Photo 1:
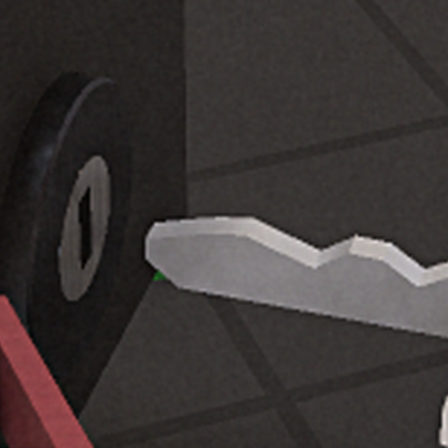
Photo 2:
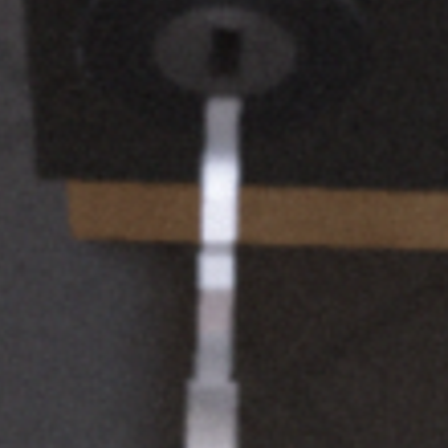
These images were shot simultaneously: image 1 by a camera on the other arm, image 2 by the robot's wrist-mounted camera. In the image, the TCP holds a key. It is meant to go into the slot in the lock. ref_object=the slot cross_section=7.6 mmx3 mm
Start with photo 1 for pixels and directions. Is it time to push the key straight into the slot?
Yes. It's lined up and straight, so guide it straight in.
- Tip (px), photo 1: (150, 240)
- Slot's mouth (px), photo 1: (85, 228)
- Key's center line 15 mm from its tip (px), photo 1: (313, 270)
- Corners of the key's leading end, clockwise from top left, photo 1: (154, 222), (155, 242), (145, 258), (145, 239)
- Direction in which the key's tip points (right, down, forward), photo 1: [-0.95, -0.14, 0.26]
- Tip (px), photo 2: (223, 106)
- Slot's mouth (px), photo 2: (224, 52)
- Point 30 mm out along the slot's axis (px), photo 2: (216, 331)
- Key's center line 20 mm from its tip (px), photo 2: (216, 293)
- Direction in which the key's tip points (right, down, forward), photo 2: [-0.03, -0.83, 0.56]
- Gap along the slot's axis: 6 mm
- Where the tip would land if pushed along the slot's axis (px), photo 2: (224, 53)
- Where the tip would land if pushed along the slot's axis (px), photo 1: (85, 229)
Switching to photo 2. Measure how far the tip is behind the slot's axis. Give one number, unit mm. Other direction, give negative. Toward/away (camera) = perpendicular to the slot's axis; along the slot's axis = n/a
0
